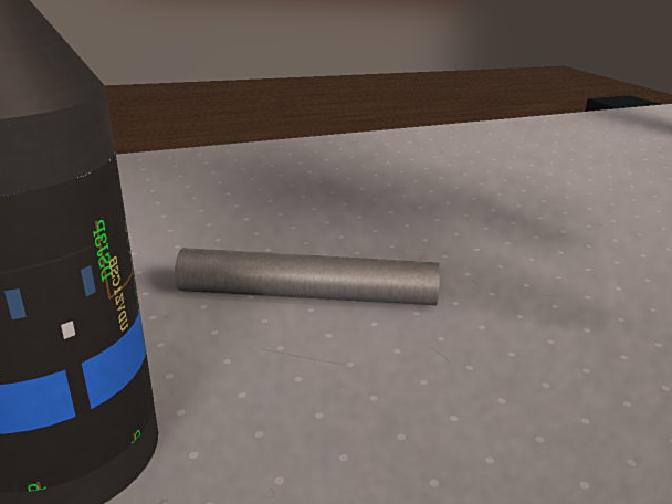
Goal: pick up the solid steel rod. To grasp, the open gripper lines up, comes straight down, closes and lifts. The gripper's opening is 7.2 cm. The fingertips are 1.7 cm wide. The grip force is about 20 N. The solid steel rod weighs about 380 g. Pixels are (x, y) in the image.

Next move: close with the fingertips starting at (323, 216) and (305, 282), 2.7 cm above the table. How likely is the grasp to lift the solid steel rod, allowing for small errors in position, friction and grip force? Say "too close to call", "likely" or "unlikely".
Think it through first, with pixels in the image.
Way in: clear.
Between the pads: nothing. They close 0.5 cm short of it.
Answer: unlikely
